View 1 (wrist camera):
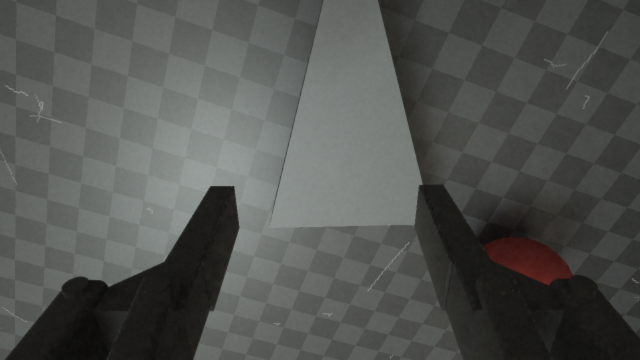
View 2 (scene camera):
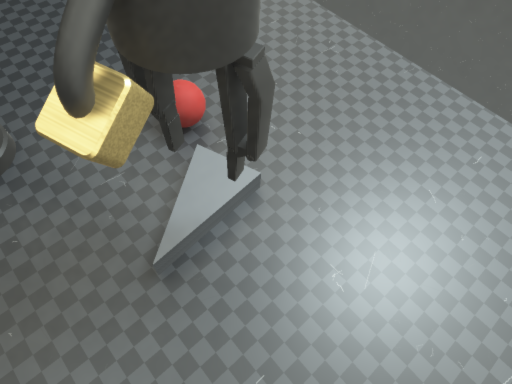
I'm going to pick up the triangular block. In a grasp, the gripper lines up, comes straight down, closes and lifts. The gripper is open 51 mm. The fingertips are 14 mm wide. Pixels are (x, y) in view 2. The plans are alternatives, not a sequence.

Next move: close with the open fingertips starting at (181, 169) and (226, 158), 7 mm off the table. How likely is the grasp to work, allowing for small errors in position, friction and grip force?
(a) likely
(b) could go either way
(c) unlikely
b

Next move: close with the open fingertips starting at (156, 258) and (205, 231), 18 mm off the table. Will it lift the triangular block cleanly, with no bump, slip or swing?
No.

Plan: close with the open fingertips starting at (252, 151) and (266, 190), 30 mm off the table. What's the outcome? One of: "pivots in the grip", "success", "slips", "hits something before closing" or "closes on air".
closes on air

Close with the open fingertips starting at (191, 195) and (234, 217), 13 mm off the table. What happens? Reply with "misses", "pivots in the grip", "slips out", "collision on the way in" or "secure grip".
collision on the way in

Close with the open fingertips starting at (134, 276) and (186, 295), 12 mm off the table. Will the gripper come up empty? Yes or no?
Yes
